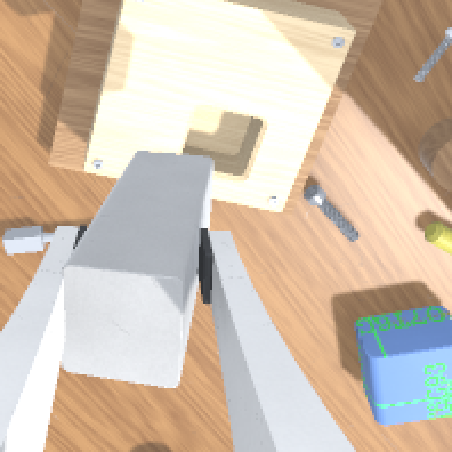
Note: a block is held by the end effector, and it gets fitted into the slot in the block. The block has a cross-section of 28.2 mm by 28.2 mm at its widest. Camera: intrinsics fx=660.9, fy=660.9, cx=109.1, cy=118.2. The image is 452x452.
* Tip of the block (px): [171, 190]
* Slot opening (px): [221, 143]
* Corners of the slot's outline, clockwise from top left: [197, 106], [265, 121], [243, 179], [178, 165]
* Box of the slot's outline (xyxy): [178, 106, 265, 179]
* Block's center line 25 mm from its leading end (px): [161, 217]
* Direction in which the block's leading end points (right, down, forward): [0.22, -0.24, 0.94]
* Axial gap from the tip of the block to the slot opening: 44.7 mm
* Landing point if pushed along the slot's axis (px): [167, 132]

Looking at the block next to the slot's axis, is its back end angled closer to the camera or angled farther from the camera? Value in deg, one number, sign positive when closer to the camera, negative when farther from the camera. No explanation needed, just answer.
14

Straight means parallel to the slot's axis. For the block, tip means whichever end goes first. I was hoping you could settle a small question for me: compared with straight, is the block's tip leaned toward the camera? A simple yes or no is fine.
No

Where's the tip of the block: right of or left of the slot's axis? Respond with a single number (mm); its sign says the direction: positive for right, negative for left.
-21.3

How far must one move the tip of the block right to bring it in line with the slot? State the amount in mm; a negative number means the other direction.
21.3

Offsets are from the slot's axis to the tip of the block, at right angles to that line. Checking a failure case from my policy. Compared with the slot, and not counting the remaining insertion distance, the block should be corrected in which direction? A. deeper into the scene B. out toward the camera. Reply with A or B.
A

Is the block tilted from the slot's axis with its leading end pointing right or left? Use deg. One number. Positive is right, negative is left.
8

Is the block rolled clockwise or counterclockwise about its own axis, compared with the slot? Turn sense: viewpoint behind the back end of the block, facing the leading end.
Counterclockwise

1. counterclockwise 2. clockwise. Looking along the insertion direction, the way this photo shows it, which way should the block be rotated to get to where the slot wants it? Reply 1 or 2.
2
